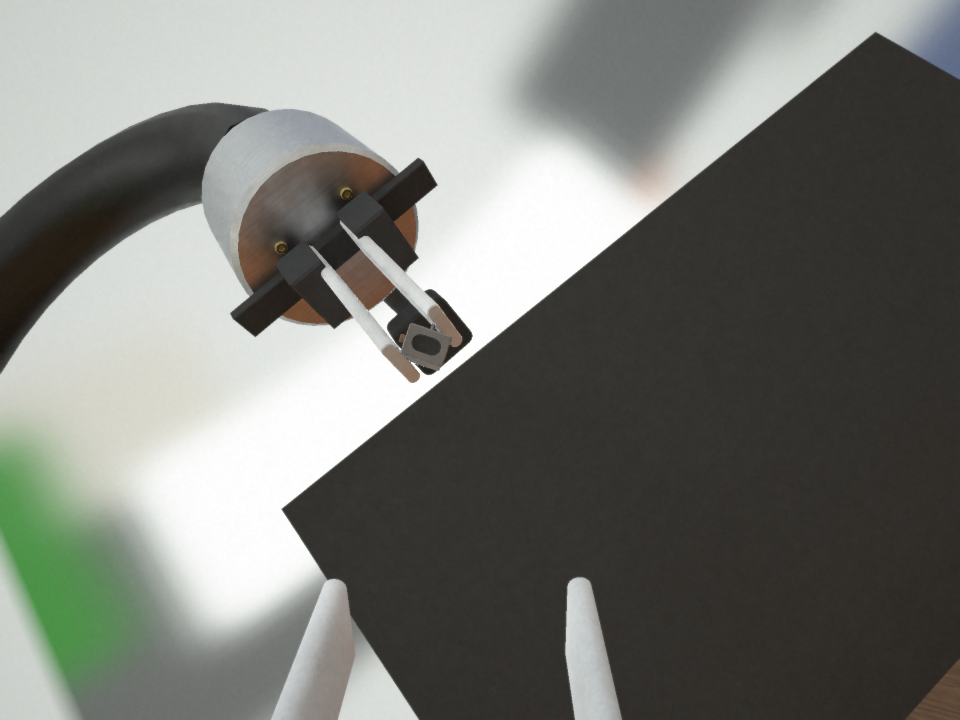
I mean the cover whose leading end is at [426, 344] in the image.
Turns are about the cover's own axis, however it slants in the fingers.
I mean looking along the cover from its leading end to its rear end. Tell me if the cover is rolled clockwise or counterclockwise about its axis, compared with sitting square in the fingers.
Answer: Counterclockwise
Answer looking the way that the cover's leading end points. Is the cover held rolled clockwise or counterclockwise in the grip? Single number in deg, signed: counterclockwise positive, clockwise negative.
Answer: -30
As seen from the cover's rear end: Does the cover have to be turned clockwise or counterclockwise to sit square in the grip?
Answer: Counterclockwise
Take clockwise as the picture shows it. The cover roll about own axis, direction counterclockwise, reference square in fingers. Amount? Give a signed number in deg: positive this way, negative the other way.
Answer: 30
